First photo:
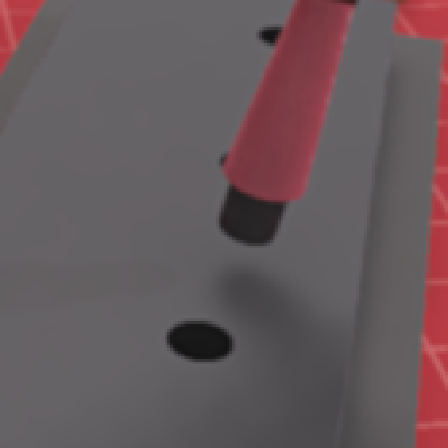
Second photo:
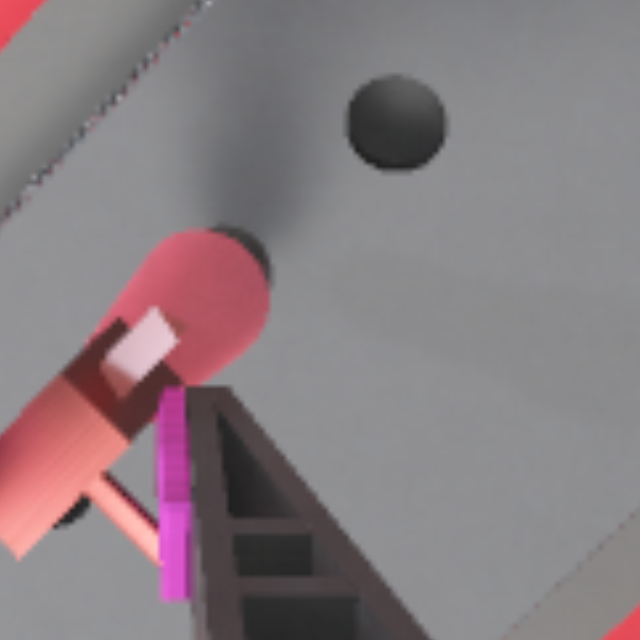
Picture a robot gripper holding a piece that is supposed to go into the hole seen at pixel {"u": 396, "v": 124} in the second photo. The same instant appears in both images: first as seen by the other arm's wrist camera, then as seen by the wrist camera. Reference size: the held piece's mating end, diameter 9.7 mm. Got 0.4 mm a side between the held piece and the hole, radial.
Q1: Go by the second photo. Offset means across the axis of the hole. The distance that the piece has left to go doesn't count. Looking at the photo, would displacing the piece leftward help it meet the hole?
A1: No

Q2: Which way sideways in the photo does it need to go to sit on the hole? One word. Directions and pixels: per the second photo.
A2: right

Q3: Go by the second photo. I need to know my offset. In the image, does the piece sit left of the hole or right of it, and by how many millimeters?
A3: Left of it, 13.6 mm

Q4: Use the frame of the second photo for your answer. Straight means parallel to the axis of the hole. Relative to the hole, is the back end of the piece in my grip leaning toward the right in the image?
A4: No

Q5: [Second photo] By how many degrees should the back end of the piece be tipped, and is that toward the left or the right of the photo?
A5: 9°, toward the right.

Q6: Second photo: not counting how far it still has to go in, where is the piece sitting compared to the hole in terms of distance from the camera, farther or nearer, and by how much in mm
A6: farther, 17.0 mm

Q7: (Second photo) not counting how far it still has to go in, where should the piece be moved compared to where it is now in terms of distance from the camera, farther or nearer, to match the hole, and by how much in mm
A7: nearer, 17.0 mm

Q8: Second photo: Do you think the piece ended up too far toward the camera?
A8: No
